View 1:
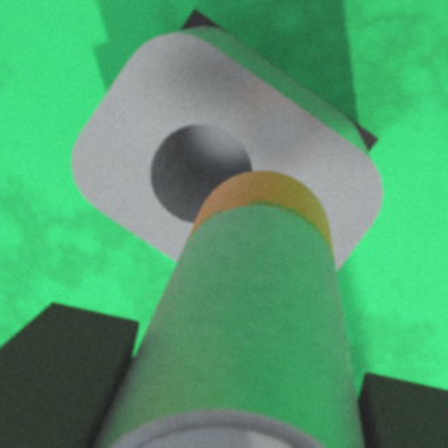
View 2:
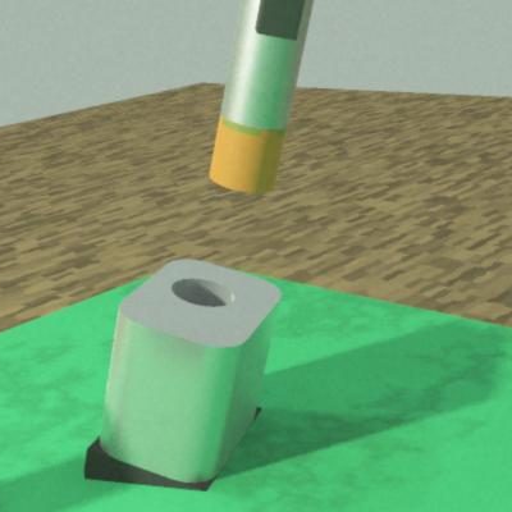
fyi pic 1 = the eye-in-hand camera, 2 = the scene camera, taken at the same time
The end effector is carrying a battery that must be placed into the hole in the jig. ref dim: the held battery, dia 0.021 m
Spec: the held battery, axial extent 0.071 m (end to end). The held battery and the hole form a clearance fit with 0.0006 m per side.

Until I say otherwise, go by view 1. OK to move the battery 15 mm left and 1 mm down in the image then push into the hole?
Yes. It's already straight, so go ahead.

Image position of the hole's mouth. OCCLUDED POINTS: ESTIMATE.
(201, 174)

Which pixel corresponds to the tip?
(262, 235)

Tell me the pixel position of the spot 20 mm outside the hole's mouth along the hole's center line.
(188, 198)

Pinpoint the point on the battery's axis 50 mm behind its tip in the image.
(240, 402)

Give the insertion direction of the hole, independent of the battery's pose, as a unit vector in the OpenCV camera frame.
[0.00, -0.16, 0.99]

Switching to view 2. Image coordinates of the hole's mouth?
(202, 292)

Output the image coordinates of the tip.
(242, 181)

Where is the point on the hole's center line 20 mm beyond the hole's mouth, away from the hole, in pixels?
(212, 239)

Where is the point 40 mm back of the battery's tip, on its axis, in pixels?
(266, 55)

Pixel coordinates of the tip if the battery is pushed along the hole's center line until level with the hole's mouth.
(216, 312)

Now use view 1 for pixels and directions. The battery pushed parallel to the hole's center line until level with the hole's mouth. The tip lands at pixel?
(271, 171)

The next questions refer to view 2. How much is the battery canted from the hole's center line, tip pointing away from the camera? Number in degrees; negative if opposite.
0
